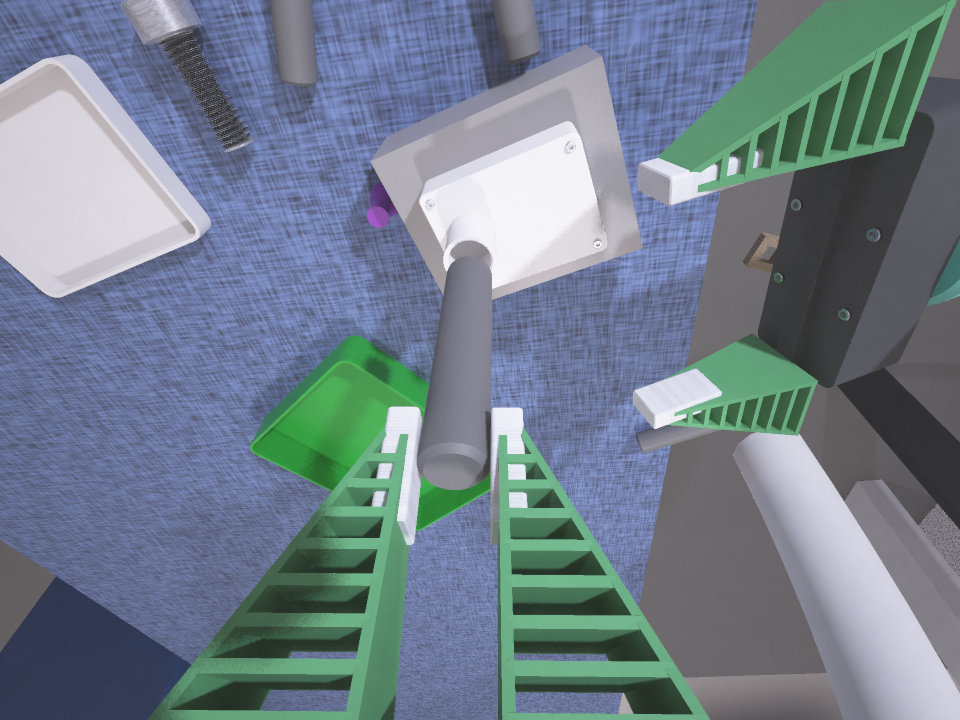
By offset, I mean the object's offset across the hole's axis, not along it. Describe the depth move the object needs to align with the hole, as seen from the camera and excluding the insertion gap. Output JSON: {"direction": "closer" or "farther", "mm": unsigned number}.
{"direction": "farther", "mm": 3.8}
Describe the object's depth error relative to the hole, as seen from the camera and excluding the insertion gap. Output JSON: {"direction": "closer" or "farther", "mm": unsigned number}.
{"direction": "closer", "mm": 3.8}
